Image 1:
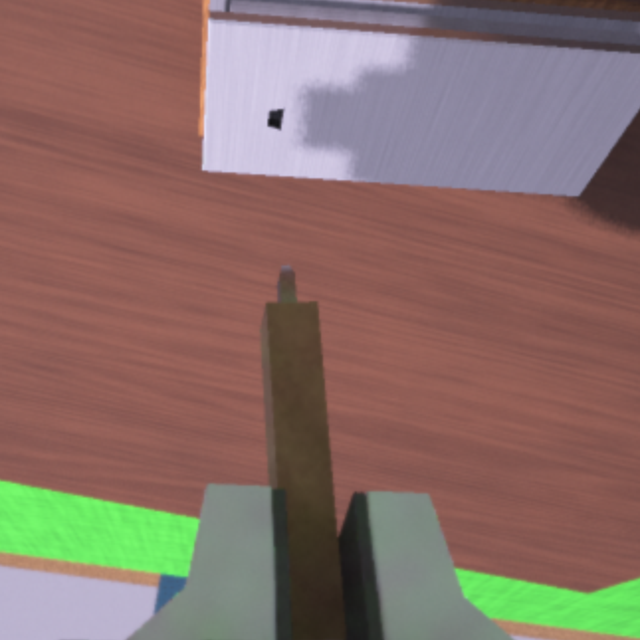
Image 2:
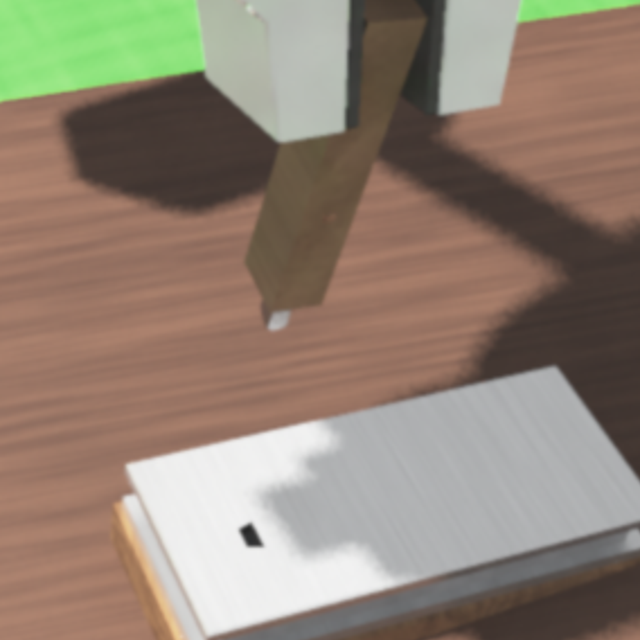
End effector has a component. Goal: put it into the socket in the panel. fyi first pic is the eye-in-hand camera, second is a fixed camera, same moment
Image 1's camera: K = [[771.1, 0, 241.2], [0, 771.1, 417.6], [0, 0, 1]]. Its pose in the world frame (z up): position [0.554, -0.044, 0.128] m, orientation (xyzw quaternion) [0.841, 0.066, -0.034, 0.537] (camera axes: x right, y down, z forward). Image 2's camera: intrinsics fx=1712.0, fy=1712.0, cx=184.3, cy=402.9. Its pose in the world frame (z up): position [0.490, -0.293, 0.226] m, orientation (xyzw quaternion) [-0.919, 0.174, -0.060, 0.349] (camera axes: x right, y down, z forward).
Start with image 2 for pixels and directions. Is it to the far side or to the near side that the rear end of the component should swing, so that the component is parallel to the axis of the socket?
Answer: far side
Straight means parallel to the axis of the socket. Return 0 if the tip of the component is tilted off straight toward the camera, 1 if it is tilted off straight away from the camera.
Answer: 1
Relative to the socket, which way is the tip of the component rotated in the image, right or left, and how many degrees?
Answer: Left, 6 degrees
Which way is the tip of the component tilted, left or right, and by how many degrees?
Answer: Left, 6 degrees
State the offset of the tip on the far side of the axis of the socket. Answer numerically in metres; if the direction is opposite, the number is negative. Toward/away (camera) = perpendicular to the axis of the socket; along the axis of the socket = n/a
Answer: 0.006
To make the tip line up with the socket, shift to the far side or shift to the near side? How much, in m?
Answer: near side, 0.006 m
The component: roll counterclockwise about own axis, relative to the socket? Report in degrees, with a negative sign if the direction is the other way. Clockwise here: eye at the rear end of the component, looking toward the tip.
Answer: 0
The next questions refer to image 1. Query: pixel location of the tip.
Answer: (284, 268)
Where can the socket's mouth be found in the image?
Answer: (275, 119)
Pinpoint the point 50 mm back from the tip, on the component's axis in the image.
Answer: (307, 595)
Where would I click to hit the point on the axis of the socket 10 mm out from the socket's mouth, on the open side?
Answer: (275, 160)
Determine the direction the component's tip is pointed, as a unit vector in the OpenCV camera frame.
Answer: [-0.04, -0.94, 0.33]
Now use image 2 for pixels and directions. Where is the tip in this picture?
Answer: (268, 324)
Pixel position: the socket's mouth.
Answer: (250, 536)
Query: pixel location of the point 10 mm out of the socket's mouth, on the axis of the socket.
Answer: (258, 493)
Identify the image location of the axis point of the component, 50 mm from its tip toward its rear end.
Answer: (365, 38)
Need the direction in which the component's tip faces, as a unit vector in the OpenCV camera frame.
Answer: [-0.19, 0.63, 0.75]
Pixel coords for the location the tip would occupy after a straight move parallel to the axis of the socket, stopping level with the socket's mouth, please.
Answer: (238, 502)
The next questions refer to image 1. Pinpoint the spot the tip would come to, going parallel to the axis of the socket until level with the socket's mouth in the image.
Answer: (283, 90)
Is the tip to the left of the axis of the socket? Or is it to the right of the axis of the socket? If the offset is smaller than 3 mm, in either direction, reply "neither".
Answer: neither
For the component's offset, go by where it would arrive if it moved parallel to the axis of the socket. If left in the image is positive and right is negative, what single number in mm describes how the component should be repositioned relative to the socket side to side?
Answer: +2 mm
